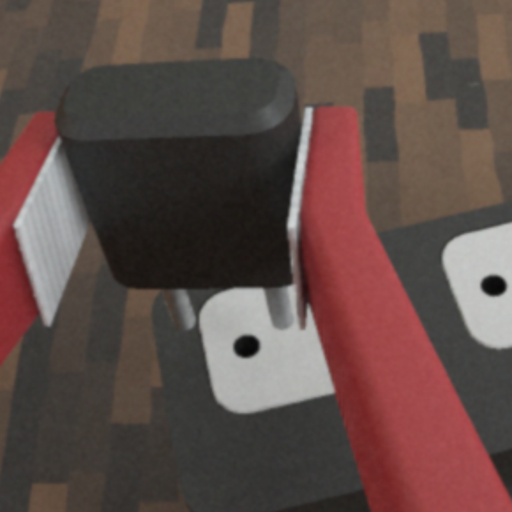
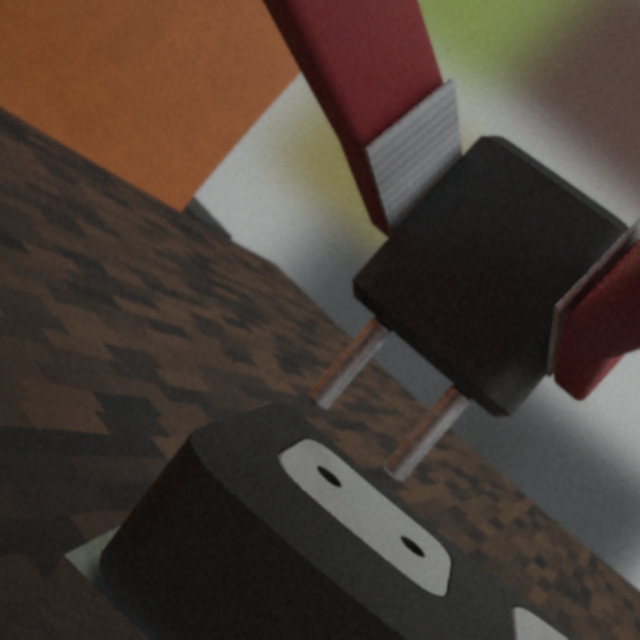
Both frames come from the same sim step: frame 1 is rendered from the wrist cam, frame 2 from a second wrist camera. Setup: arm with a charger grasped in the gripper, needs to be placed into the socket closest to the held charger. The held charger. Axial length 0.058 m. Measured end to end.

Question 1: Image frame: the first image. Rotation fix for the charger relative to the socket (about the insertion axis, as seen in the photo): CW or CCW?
CCW
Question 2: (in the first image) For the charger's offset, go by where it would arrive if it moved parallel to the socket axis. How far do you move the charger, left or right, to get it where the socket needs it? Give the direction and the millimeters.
11 mm right
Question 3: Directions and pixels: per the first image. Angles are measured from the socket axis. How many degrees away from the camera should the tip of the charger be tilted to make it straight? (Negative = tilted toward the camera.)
4°
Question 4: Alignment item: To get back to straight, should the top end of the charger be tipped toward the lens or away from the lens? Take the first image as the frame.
The top end should be tipped 4° toward the lens.
